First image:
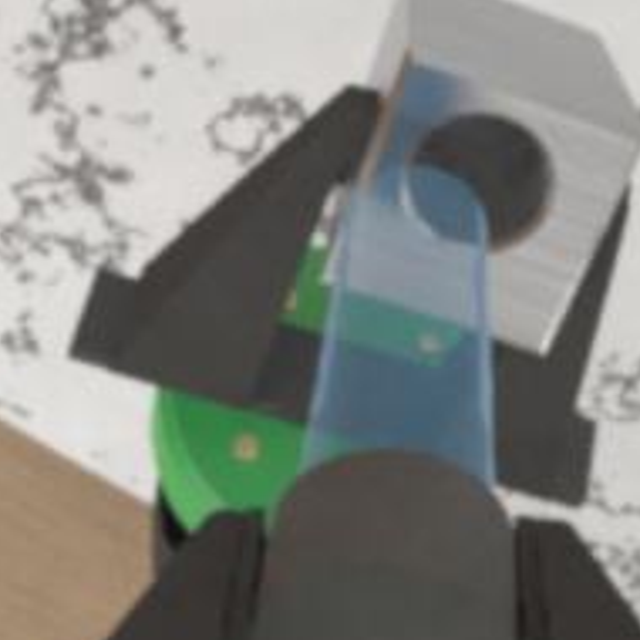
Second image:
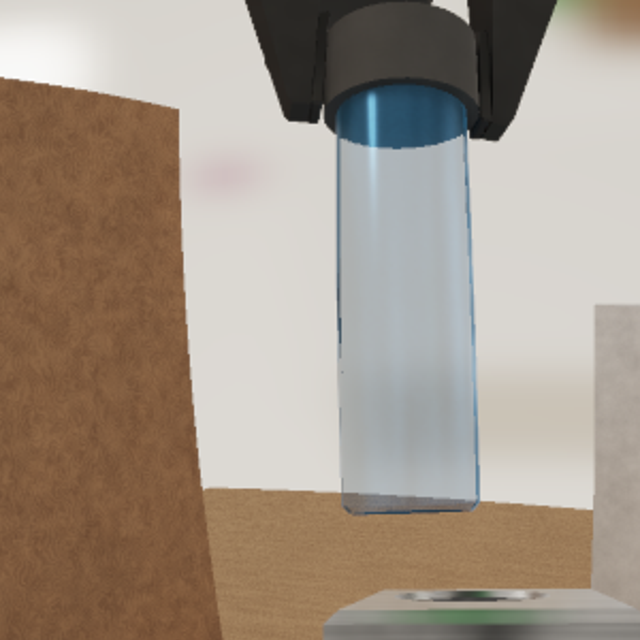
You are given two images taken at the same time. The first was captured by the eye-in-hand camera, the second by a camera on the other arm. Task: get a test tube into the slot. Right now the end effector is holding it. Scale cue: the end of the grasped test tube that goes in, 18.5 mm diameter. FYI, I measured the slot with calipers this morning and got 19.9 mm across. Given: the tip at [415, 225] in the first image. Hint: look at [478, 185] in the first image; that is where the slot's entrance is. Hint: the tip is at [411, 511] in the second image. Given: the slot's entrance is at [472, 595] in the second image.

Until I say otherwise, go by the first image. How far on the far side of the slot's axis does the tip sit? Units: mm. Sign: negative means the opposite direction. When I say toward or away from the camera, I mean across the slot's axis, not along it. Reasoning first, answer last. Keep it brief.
The first image: tip at [415, 225], slot at [478, 185]
The second image: tip at [411, 511], slot at [472, 595]
Let g be the gap along the axis, d the offset away from the first image's camera, and s the offset to the right in the first image
s ≈ -8.8 mm
In the first image it looks 4.2 mm out along the axis: 0.4 g + 0.91 d + 0.06 s = 4.2
In the second image it looks 11.3 mm out along the axis: 1.0 g - 0.06 d + 0.03 s = 11.3
Solving: g = 11.6 mm, d = 0.1 mm
Final answer: 0.1
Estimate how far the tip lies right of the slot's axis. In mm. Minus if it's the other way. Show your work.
Tip at [415, 225], slot at [478, 185]
Gap along the axis ≈ 11.5 mm
Pushed straight in, it lands at [415, 189]
Its miss has a component of 63.4 px left
Scale that way ≈ 7.18 px/mm
Offset = 63.4 / 7.18 = 8.8 mm
Final answer: -8.8
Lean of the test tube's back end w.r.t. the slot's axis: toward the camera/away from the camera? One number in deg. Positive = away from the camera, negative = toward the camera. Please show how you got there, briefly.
If it were straight, the test tube would be seen about 25° from end-on
It's seen about 29° from end-on
Its back end leans 29 - 25 = 4° away from the camera, so its tip points toward the camera
Final answer: 4
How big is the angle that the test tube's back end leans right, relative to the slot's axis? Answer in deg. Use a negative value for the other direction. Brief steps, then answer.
Tip at [415, 225]
50 mm back along its center line: [396, 480]
If it were straight, that would be at [415, 454]
The difference has a component of 20.5 px left
At about 10.48 px/mm, that's 20.5 / 10.48 = 2.0 mm
Its back end leans asin(2.0 / 50) = 2° that way, so its tip points right
Final answer: -2
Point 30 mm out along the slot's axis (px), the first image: [491, 287]
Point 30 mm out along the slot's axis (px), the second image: [469, 381]
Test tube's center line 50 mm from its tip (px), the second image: [402, 163]
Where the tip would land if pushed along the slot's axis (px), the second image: [412, 597]
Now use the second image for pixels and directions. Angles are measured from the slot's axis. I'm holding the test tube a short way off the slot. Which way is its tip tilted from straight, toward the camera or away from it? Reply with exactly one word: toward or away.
away
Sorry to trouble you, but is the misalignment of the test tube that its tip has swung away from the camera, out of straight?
Yes
